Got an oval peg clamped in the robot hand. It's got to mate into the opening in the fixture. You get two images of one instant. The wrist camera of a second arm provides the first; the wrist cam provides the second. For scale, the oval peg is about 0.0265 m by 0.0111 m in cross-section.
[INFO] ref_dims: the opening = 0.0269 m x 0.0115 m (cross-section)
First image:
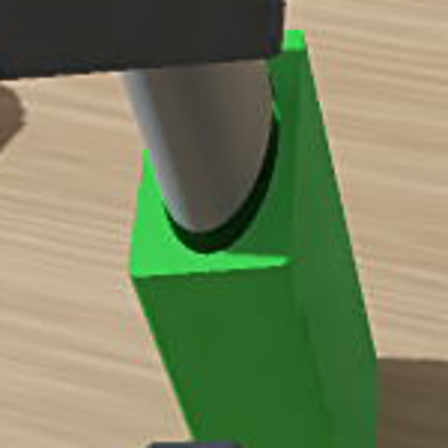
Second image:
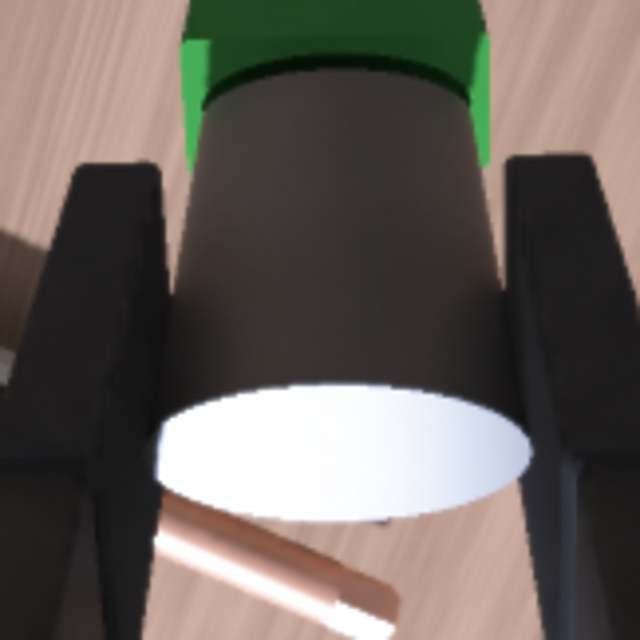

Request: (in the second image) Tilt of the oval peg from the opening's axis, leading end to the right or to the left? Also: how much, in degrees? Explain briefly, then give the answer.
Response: Leading end at [336, 120]
30 mm back along its center line: [336, 314]
If it were straight, that would be at [338, 314]
The difference has a component of 2.1 px to the left
At about 12.79 px/mm, that's 2.1 / 12.79 = 0.2 mm
Its tail end leans asin(0.2 / 30) = 0° that way
Answer: 0 degrees
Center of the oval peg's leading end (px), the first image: [214, 123]
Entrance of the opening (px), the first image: [220, 144]
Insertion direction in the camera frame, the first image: [0.10, 0.71, 0.70]
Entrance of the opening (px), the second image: [335, 105]
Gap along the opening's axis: 3.1 mm
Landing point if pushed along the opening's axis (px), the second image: [335, 105]
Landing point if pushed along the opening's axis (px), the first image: [220, 144]

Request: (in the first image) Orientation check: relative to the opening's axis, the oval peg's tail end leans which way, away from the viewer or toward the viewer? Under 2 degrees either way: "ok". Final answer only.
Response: ok
